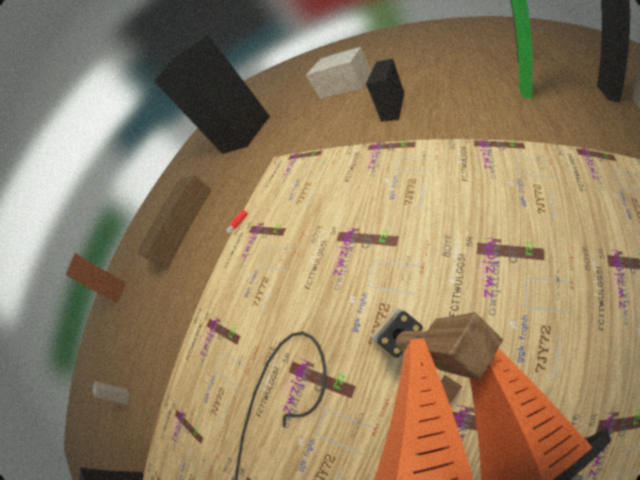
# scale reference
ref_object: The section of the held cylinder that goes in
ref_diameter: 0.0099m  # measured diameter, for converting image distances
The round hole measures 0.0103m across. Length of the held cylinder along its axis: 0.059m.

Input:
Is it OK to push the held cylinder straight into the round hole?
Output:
No. Tilt the held cylinder's rear end 13 degrees to the left, pivoting on its leading end. Shift the held cylinder 3 mm to the right and 1 mm toward the bottom of the picture. Then push it straight in.
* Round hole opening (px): (398, 334)
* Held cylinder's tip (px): (405, 341)
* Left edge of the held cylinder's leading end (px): (395, 342)
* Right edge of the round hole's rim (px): (405, 334)
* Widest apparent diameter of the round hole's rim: 13 px
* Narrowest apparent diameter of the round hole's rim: 12 px
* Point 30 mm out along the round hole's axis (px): (402, 336)
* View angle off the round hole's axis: 6 degrees
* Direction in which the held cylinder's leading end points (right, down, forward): [0.00, 0.35, 0.94]
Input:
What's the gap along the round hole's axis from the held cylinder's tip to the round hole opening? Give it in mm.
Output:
Hard to tell when looking along the axis: about 62 to 83 mm. A look from the side would help.
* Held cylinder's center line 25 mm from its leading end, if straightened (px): (412, 346)
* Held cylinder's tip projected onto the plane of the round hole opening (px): (394, 333)
